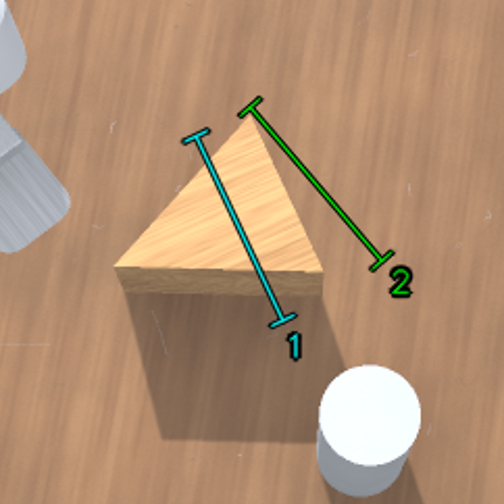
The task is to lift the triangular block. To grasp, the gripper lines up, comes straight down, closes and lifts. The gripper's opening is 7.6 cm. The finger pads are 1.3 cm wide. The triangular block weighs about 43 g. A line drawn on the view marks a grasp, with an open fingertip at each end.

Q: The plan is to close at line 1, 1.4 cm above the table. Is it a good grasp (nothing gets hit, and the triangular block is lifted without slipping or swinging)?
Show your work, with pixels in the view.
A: Open fingertips: [196, 136] and [282, 320]
Way in: clear.
The fingers overlap it by 2.1 cm from their tips.
Width at the pads: 5.0 cm
Once gripped, the pads press on it about 25° from head-on.
Weight: about 43 g
Center of mass: [231, 231], 0.3 cm horizontally from the middle of where it's gripped
The pads can hold that.
Answer: Yes
